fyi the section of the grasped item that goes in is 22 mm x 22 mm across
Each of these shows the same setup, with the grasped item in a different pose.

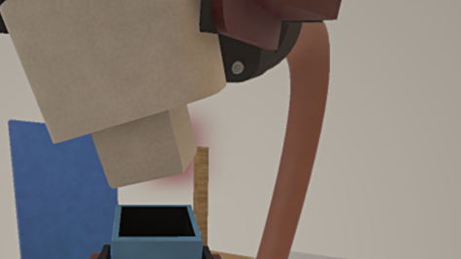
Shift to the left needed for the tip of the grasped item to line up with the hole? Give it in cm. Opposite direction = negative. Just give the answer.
0.00
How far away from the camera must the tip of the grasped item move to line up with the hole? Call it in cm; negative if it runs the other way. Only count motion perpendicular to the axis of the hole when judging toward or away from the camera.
-0.28

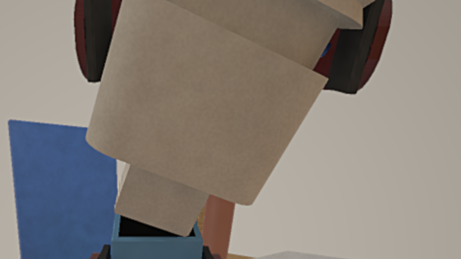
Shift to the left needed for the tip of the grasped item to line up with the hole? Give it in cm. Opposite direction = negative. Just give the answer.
-0.15
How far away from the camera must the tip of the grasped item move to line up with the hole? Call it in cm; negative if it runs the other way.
0.19
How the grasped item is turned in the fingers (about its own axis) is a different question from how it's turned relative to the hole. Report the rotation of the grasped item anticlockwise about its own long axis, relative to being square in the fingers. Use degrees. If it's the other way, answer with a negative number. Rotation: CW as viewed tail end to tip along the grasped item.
9

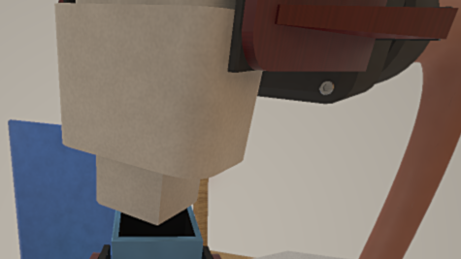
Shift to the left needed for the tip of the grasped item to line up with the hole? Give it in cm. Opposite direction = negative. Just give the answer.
-0.24
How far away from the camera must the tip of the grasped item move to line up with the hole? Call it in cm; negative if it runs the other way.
0.04
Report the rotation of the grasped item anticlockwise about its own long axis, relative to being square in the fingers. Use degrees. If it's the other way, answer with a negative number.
7

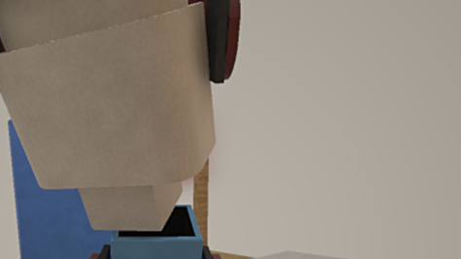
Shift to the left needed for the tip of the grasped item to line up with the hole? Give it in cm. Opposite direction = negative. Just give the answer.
-0.49
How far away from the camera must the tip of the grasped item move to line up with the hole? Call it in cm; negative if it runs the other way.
0.13
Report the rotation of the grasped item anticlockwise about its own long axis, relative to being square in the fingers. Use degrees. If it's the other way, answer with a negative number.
-21

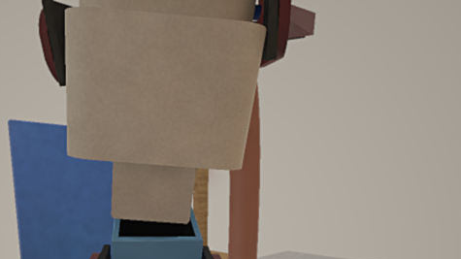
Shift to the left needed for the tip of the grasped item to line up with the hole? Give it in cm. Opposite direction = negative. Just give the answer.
-0.18
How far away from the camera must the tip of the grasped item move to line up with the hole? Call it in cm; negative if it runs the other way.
0.02
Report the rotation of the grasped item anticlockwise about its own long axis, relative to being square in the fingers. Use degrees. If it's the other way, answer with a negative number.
13

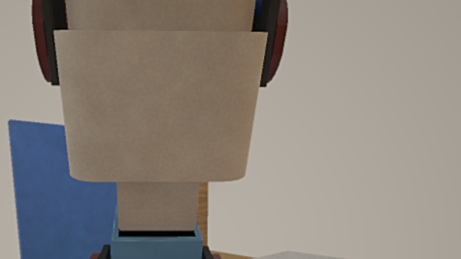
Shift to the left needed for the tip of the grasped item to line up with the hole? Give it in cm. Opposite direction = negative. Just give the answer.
0.00
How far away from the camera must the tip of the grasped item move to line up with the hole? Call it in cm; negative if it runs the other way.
0.00
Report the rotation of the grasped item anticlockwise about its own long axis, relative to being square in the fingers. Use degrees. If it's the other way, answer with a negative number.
0

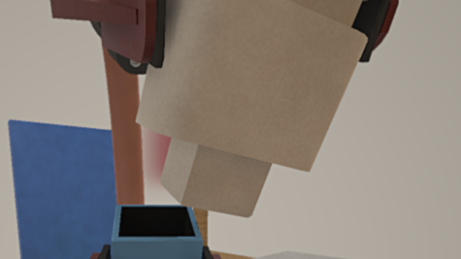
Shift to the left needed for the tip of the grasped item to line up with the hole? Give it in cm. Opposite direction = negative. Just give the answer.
1.41
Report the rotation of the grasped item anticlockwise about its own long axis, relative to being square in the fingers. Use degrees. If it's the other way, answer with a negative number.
1
